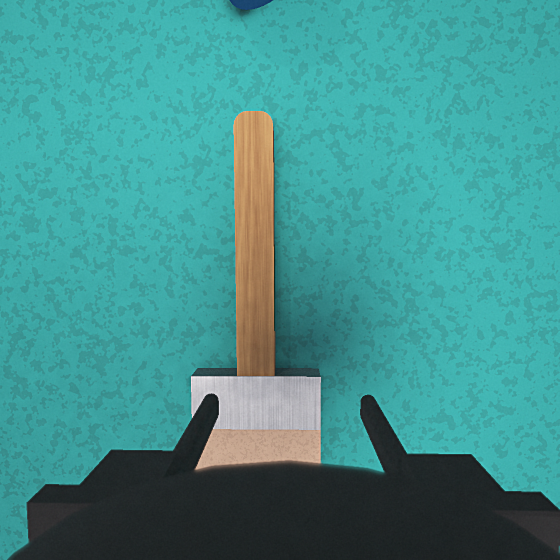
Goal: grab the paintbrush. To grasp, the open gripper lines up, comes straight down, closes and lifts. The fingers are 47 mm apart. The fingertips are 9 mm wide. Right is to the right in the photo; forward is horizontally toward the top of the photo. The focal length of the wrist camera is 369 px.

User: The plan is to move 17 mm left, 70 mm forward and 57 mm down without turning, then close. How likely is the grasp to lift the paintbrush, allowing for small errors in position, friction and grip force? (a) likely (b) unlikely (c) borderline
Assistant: a

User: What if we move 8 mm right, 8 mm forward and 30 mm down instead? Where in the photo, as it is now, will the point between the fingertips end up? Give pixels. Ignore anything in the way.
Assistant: (308, 358)
